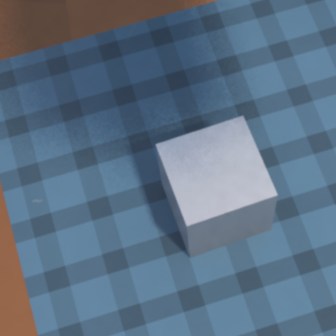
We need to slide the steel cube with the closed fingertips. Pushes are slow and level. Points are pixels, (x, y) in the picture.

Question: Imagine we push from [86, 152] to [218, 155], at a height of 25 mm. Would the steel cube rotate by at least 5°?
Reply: Yes
